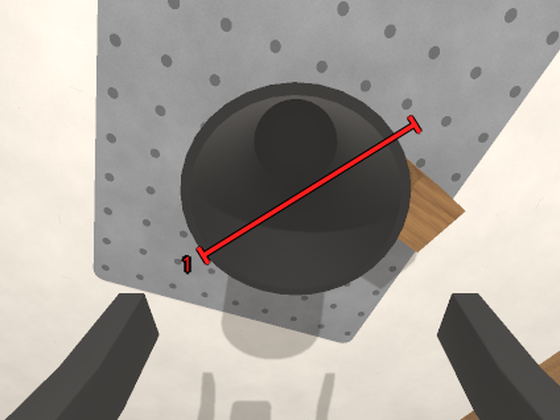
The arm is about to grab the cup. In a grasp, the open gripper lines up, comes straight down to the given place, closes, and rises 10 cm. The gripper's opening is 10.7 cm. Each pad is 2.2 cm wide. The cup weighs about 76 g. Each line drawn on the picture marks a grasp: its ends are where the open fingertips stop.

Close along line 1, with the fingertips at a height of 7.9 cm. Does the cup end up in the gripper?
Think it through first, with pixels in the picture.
Open fingertips: (203, 255) and (414, 124)
Way in: clear.
The fingers overlap it by 1.8 cm from their tips.
Width at the pads: 8.3 cm
Once gripped, the pads press on it head-on.
Weight: about 76 g
Center of mass: (295, 166), 0.3 cm horizontally from the middle of where it's gripped
The pads can hold that.
Answer: Yes.
